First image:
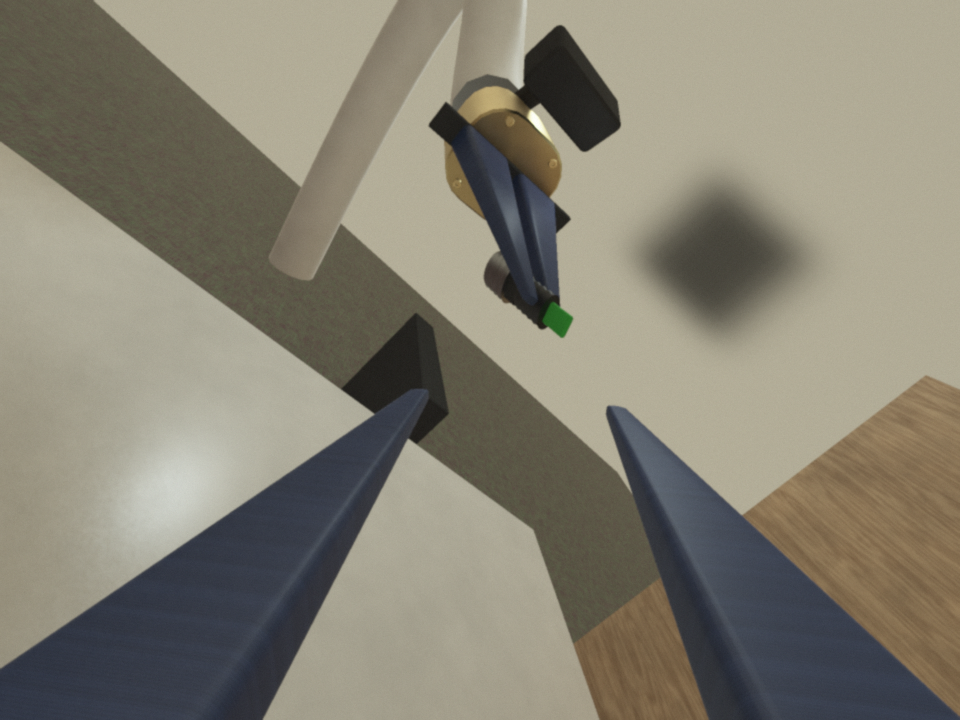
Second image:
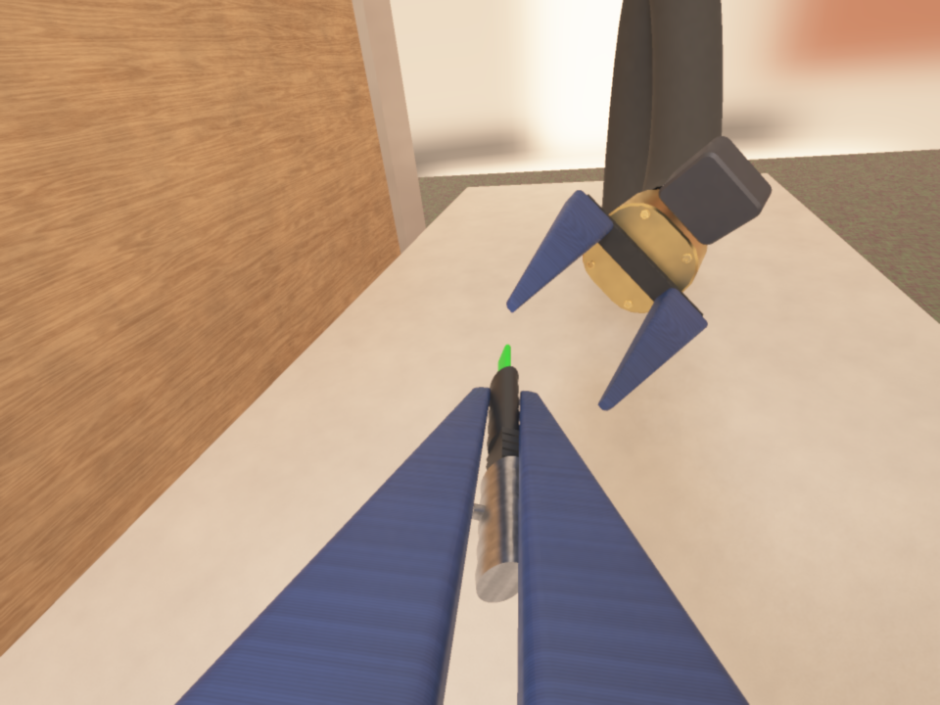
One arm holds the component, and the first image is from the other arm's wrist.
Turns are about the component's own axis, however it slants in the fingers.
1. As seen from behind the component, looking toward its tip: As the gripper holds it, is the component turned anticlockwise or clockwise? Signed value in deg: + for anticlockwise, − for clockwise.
-16
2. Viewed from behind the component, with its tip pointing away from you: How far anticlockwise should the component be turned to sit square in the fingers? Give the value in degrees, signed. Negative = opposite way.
16
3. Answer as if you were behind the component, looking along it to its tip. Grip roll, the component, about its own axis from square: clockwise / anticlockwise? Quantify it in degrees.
16 degrees clockwise
